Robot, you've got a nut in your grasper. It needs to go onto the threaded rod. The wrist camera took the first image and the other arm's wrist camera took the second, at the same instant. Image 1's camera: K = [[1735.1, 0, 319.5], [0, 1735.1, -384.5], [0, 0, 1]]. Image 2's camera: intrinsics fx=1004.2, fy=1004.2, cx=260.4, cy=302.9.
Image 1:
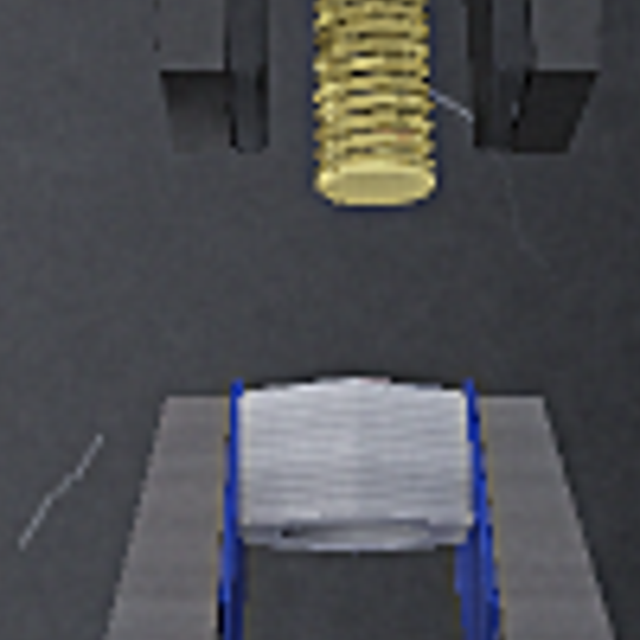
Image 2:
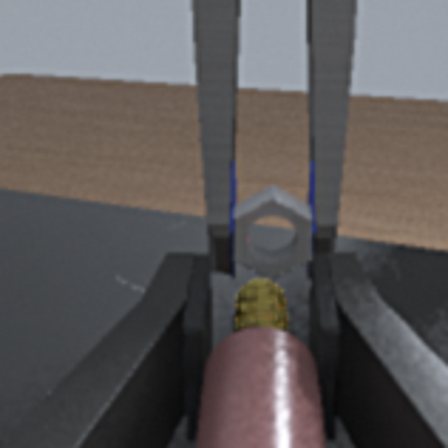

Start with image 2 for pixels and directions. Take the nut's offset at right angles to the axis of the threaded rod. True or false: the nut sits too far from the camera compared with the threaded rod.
False
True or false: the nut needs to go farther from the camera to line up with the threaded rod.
True
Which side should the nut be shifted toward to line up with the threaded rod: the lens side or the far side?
the far side
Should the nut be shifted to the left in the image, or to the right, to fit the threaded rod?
It should be shifted to the left.
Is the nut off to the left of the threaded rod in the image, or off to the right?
It's off to the right.
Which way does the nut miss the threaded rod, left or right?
right
